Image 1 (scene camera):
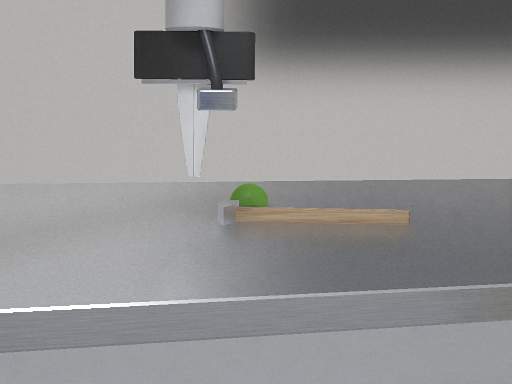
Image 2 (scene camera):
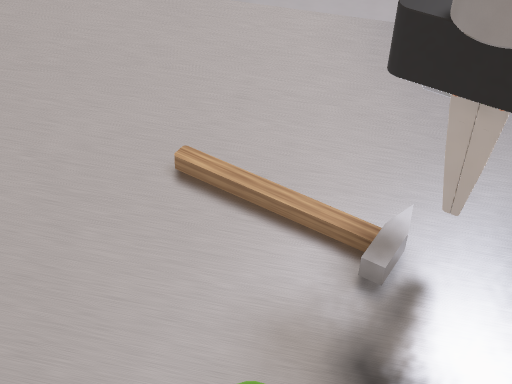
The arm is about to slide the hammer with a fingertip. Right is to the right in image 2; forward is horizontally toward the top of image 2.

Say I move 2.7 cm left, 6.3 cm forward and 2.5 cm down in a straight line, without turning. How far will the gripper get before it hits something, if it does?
All the way
